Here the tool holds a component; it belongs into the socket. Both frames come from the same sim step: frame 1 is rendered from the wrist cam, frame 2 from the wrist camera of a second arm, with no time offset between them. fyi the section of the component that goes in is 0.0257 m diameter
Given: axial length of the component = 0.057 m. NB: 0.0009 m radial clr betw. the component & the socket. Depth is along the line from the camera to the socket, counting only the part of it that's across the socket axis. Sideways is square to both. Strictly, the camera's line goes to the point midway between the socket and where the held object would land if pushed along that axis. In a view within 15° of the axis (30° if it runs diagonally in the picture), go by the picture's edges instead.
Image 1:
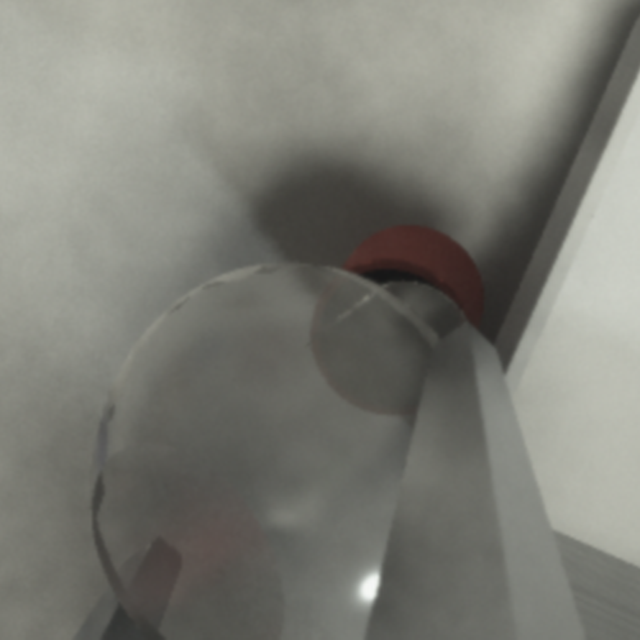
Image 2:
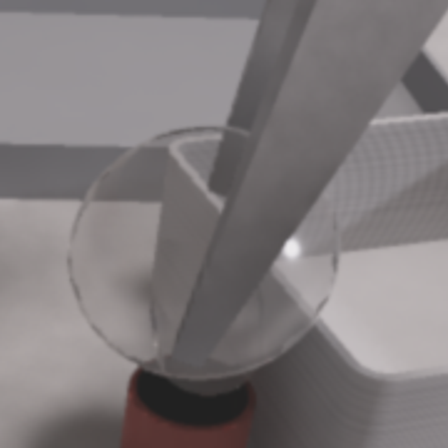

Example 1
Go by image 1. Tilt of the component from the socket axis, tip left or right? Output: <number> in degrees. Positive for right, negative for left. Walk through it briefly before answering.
Tip at (420, 345)
50 mm back along its center line: (221, 526)
If it were straight, that would be at (345, 522)
The difference has a component of 112.1 px left
At about 7.76 px/mm, that's 112.1 / 7.76 = 14.4 mm
Its tail end leans asin(14.4 / 50) = 17° that way, so its tip points right
=> +17

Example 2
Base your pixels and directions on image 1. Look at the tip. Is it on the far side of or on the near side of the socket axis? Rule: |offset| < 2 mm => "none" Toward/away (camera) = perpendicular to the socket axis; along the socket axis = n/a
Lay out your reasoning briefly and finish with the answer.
Image 1: tip at (420, 345), socket at (390, 338)
Image 2: tip at (210, 352), socket at (192, 390)
Let g be the gap along the axis, d the offset away from image 1's camera, and s the offset to the right in image 1
s ≈ 5.5 mm
In image 1 it looks -1.3 mm out along the axis: 0.46 g + 0.89 d - 0.03 s = -1.3
In image 2 it looks 9.6 mm out along the axis: 0.8 g - 0.53 d + 0.27 s = 9.6
Solving: g = 6.9 mm, d = -4.9 mm
=> near side

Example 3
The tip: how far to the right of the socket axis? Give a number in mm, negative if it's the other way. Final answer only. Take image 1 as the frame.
+5.5

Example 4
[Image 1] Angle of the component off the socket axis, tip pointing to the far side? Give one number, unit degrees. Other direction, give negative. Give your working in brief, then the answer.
Tip at (420, 345)
50 mm back along its center line: (221, 526)
If it were straight, that would be at (345, 522)
The difference has a component of 74.5 px to the far side
At about 7.16 px/mm, that's 74.5 / 7.16 = 10.4 mm
Its tail end leans asin(10.4 / 50) = 12° that way, so its tip points to the near side
=> -12

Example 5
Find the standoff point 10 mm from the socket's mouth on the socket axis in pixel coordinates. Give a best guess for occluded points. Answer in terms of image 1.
(377, 363)

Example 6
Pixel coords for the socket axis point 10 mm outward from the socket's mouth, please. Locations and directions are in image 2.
(198, 356)

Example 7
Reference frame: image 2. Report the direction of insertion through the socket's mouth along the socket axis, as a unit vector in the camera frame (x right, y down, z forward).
[-0.04, 0.77, 0.64]

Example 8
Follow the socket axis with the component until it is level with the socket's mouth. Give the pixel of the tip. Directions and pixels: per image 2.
(206, 375)

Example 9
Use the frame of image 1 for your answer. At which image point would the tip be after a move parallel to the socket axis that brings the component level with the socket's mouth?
(426, 329)

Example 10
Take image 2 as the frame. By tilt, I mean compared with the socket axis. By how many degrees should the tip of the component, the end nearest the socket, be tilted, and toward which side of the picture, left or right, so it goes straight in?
9° to the left

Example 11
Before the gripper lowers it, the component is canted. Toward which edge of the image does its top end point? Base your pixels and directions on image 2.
Left
